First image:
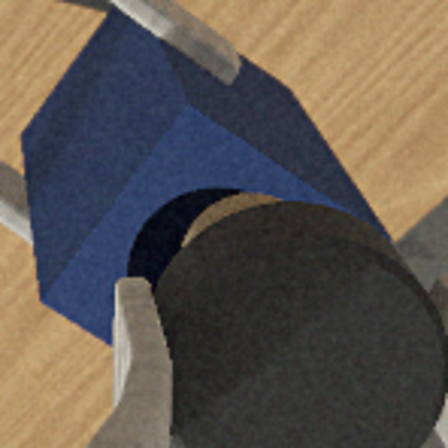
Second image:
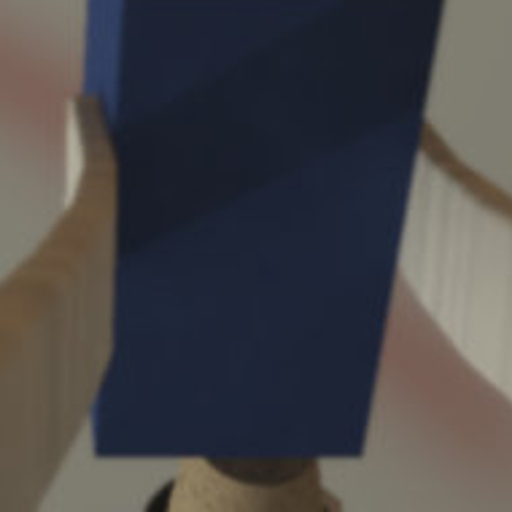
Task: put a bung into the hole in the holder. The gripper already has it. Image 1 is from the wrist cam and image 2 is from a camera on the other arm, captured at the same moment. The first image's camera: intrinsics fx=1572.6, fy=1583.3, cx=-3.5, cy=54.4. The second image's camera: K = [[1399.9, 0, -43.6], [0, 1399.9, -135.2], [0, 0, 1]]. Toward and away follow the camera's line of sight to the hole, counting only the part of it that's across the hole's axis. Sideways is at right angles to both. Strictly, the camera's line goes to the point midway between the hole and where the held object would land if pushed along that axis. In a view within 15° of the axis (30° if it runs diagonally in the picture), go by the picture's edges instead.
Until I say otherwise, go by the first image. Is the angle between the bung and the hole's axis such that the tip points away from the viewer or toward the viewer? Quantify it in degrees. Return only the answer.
Away, 2.0°
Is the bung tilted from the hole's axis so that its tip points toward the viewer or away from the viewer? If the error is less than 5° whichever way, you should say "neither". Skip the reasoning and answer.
neither
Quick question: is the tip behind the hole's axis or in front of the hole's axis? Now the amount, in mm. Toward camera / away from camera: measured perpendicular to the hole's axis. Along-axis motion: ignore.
In front, 5 mm
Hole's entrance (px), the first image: (213, 268)
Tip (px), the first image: (249, 257)
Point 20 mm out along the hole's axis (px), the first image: (242, 344)
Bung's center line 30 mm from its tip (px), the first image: (303, 376)
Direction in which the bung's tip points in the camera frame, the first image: [-0.02, -0.25, 0.97]
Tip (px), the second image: (254, 436)
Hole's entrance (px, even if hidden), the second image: (208, 358)
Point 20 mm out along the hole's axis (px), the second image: (196, 472)
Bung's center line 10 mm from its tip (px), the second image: (248, 493)
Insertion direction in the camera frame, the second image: [0.00, -0.90, -0.44]
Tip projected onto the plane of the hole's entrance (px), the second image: (262, 370)
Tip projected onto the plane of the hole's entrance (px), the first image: (232, 219)
